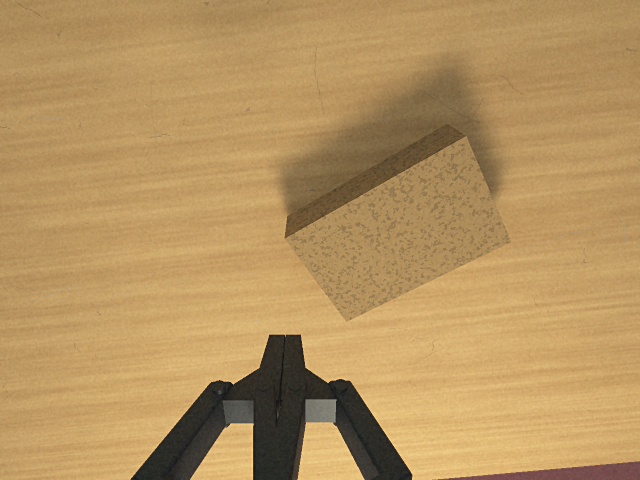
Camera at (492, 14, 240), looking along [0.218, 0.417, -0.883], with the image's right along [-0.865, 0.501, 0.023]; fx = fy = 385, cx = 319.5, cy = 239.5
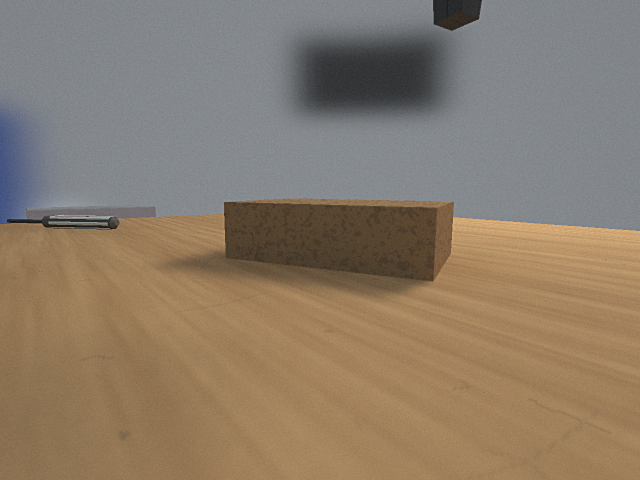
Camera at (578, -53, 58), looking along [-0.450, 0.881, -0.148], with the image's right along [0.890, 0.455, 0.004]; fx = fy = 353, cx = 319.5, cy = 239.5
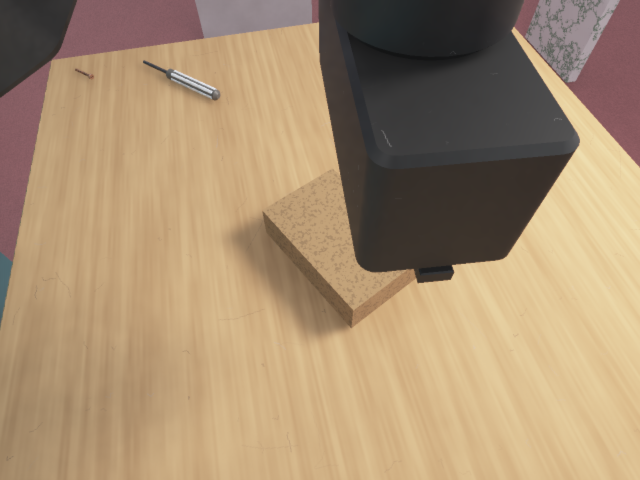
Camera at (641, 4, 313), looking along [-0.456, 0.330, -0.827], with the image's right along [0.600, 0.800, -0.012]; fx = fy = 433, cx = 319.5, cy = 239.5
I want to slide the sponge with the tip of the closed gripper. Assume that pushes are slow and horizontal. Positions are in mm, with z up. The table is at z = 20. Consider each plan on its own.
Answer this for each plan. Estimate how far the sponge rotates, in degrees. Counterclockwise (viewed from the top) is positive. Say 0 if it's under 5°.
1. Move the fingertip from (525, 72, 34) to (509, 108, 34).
0
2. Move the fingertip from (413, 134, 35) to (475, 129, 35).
0
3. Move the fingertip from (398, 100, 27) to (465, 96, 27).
22
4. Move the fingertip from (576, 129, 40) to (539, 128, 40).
0
